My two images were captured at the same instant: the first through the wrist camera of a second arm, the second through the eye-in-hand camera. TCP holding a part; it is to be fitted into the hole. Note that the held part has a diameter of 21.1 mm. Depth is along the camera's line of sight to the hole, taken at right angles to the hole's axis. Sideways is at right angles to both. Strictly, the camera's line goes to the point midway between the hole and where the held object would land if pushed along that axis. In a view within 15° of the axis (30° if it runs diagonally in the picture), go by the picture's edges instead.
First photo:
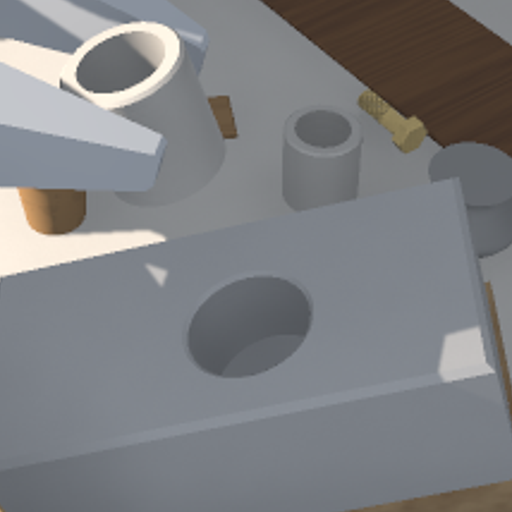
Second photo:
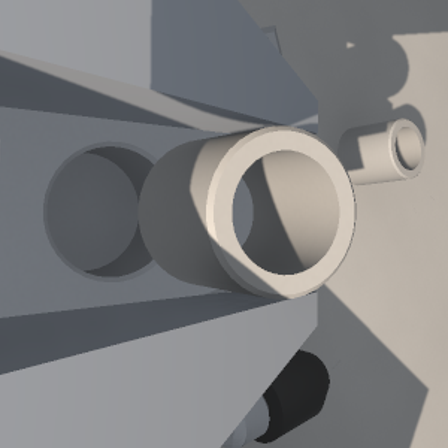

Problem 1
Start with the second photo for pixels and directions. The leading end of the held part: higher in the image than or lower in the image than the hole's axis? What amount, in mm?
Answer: 0 mm

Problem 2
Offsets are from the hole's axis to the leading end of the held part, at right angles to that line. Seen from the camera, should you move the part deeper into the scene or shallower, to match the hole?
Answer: Deeper

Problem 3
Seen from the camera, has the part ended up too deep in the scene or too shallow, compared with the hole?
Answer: Too shallow
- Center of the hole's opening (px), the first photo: x=247, y=322
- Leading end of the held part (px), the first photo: x=167, y=162
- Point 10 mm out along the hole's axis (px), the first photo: x=232, y=290
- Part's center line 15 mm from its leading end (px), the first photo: x=137, y=98
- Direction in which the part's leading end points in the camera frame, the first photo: [0.23, 0.66, 0.71]
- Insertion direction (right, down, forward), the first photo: [0.23, 0.66, 0.71]
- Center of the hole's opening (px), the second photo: x=114, y=211
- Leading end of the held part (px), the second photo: x=207, y=212
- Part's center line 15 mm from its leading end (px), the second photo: x=256, y=212
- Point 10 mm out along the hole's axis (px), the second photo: x=132, y=211
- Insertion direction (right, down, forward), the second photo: [-0.50, 0.02, 0.86]
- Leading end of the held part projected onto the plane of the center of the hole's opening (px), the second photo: x=108, y=212
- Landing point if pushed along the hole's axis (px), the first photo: x=241, y=322

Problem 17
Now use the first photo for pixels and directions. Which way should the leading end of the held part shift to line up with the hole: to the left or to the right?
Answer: Right

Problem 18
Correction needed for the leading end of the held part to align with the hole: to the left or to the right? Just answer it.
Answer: Right

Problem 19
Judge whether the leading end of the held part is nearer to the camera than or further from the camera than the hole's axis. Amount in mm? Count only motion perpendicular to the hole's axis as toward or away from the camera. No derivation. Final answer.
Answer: 1 mm further

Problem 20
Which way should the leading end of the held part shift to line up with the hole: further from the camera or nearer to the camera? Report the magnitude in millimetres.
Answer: 1 mm nearer
